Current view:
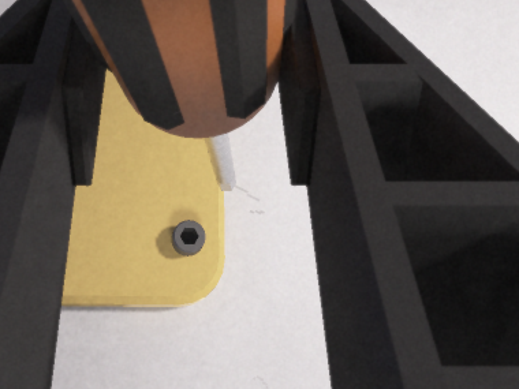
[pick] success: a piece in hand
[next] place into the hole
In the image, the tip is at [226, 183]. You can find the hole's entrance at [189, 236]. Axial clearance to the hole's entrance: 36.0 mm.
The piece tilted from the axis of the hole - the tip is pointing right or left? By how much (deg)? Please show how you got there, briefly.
Tip at [226, 183]
50 mm back along its center line: [213, 124]
If it were straight, that would be at [269, 101]
The difference has a component of 55.7 px left
At about 6.56 px/mm, that's 55.7 / 6.56 = 8.5 mm
Its upper end leans asin(8.5 / 50) = 10° that way, so its tip points right
Answer: Right, 10 degrees

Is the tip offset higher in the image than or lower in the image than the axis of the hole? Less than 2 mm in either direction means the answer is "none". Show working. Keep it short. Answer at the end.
Tip at [226, 183], hole at [189, 236]
Gap along the axis ≈ 36.0 mm
Pushed straight in, it lands at [207, 220]
Its miss has a component of 16.4 px toward the top of the picture
Scale that way ≈ 4.12 px/mm
Offset = 16.4 / 4.12 = 4.0 mm
Answer: Higher

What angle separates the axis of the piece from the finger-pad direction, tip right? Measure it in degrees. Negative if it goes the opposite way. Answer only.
4

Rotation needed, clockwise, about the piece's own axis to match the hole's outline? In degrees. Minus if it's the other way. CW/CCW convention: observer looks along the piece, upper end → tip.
0

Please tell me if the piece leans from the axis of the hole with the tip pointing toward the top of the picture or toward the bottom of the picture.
Up

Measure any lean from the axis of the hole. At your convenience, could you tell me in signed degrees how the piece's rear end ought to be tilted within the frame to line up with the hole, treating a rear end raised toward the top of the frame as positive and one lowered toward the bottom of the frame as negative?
+4°

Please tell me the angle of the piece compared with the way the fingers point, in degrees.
55 degrees

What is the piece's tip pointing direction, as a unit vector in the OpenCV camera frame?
[0.08, 0.30, 0.95]

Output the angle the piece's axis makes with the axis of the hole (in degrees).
11 degrees
